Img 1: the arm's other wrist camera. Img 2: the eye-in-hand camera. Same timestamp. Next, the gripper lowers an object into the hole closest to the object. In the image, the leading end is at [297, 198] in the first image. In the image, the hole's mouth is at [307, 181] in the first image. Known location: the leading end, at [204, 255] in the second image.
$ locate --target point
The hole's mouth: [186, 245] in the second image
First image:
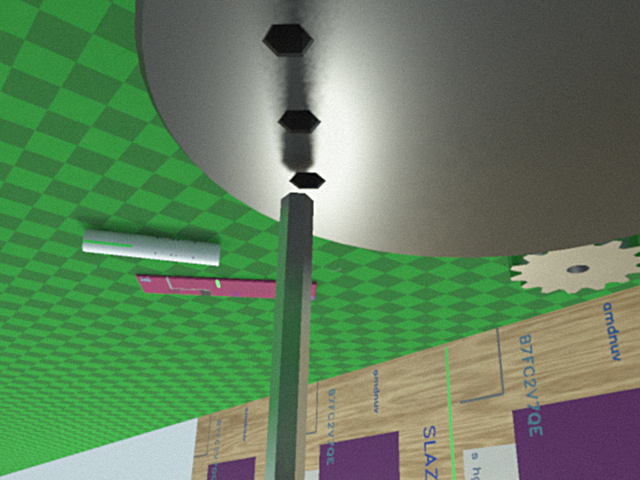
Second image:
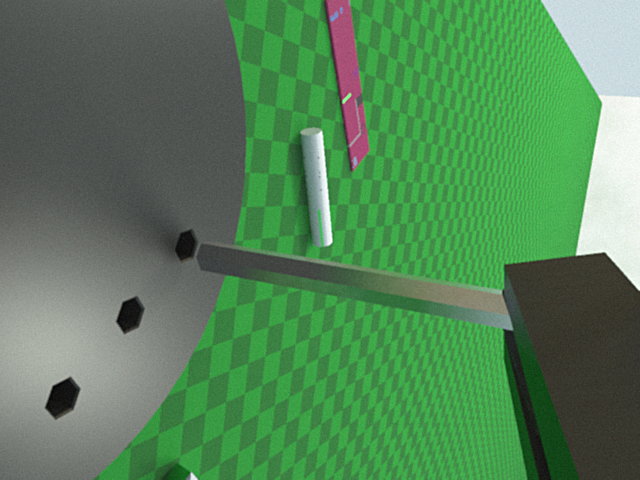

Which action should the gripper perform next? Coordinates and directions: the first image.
Swing the object's rear end 2.3 degrees toward the camera, pivoting on its leading end. Roll it 6.3 degrees counterclockwise, as seen from its rear end. Shift the object 1.7 mm right. Then push it straight in.
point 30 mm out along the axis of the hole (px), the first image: [300, 338]
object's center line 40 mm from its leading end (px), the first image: [287, 424]
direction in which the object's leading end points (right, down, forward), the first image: [0.03, -0.92, 0.40]
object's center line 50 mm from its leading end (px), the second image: [460, 301]
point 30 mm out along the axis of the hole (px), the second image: [323, 275]
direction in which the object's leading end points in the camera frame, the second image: [-0.90, -0.14, 0.42]
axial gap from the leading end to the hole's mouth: 3.6 mm
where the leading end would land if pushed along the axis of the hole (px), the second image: [189, 252]
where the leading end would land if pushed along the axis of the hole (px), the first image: [298, 181]
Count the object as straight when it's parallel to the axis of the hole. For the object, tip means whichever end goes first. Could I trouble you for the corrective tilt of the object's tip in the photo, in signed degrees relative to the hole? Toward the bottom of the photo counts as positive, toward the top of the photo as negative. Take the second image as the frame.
-1.7°
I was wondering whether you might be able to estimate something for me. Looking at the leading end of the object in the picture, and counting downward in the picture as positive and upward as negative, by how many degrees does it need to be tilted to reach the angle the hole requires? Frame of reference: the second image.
-1.7°
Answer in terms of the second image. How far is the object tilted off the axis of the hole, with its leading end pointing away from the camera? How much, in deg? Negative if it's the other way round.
-1.5
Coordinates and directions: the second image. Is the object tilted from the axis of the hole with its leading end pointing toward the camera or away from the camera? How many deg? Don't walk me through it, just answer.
toward, 1.5 degrees
